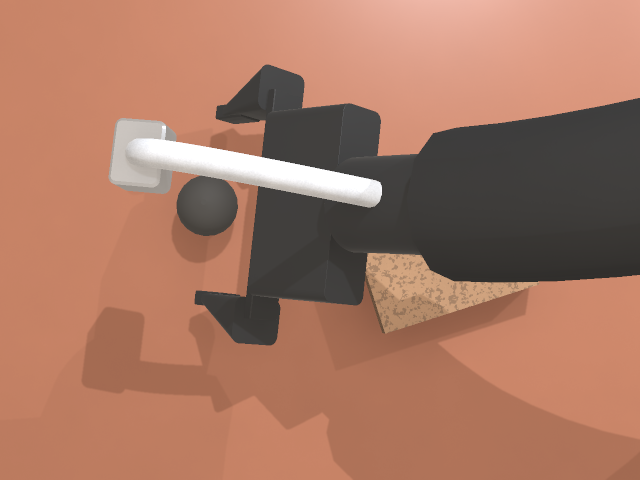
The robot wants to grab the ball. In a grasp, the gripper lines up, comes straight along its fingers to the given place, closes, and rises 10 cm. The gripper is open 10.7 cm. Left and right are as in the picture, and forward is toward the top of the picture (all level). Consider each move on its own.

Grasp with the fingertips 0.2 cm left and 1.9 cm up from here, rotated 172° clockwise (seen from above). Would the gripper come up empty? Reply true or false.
true

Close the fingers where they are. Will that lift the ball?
Yes

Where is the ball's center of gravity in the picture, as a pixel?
(207, 205)

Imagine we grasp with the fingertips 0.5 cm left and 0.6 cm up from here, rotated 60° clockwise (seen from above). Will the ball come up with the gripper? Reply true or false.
true

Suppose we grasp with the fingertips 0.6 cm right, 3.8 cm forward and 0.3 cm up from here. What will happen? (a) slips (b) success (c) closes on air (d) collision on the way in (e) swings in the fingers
d

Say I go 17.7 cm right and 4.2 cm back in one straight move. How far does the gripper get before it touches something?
About 8.9 cm
